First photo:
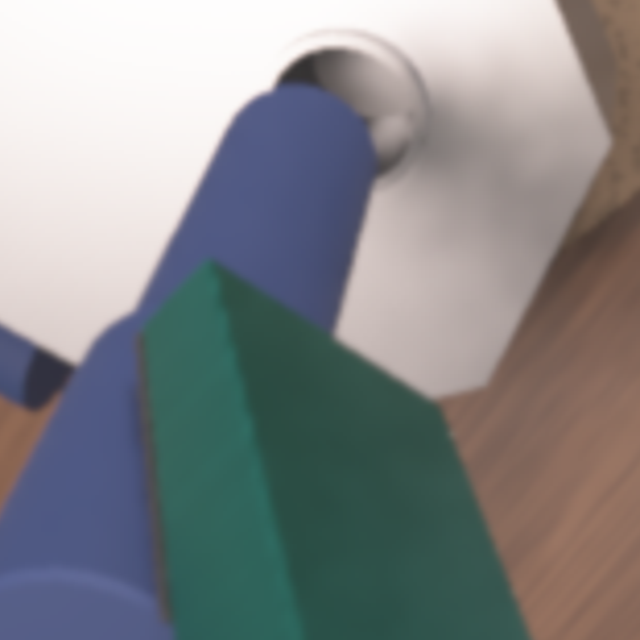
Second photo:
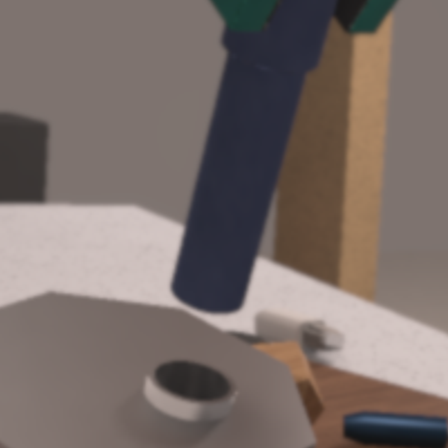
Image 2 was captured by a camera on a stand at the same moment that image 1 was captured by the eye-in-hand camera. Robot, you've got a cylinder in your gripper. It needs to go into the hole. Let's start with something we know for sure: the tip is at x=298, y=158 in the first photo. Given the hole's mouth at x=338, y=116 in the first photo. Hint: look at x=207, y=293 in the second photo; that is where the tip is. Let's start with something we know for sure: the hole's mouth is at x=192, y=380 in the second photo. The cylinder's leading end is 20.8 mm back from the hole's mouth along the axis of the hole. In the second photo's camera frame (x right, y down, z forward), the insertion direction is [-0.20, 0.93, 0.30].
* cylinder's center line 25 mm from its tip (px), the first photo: x=262, y=253
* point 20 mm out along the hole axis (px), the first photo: x=308, y=164
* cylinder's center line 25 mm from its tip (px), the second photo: x=233, y=193
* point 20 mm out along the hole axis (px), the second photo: x=210, y=299
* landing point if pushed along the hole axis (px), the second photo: x=189, y=377
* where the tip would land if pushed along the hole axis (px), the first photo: x=330, y=109
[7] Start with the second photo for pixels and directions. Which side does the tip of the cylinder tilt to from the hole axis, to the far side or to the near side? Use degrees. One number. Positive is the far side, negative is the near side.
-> 4.9
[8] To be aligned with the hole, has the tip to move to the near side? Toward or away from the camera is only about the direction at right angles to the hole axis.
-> yes
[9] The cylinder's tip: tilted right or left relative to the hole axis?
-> left
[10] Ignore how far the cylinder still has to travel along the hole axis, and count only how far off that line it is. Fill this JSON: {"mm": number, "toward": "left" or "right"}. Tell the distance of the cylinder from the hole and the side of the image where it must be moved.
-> {"mm": 0.9, "toward": "right"}
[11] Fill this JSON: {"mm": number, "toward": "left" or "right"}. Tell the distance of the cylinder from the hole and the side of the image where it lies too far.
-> {"mm": 0.9, "toward": "left"}
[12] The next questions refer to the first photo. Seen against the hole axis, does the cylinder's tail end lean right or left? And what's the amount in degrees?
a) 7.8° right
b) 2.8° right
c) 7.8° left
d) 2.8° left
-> b
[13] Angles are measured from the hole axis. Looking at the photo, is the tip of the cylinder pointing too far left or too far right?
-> It's pointing too far left.
